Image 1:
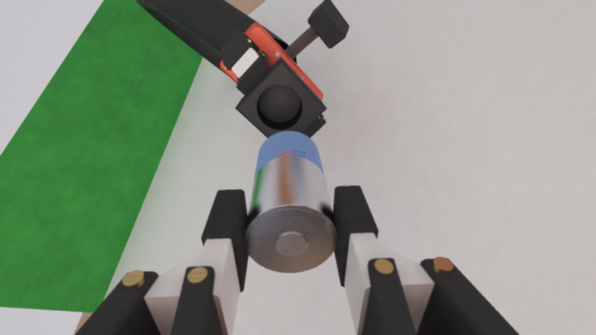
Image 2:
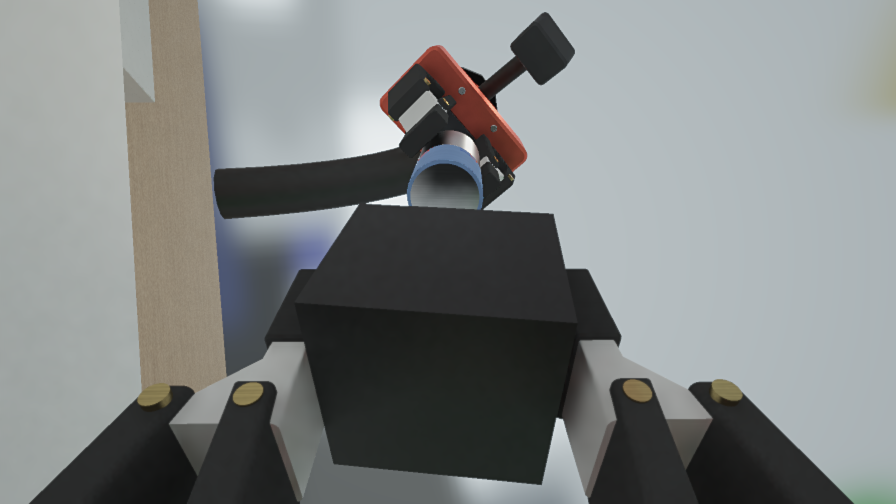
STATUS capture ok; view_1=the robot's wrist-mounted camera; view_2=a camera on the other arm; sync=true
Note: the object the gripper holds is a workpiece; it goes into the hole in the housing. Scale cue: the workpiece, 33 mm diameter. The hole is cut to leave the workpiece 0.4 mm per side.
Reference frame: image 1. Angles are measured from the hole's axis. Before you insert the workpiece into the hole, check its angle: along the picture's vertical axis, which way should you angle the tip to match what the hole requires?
Down
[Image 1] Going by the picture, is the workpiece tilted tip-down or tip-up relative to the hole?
tip-up
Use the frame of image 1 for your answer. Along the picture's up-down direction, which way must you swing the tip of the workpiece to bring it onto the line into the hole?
Downward
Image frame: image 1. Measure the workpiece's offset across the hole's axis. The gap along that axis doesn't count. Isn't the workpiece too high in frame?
No
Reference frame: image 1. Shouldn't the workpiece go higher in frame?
Yes
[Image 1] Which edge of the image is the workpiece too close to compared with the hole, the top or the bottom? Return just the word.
bottom
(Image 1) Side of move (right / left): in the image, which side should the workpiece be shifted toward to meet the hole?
Left
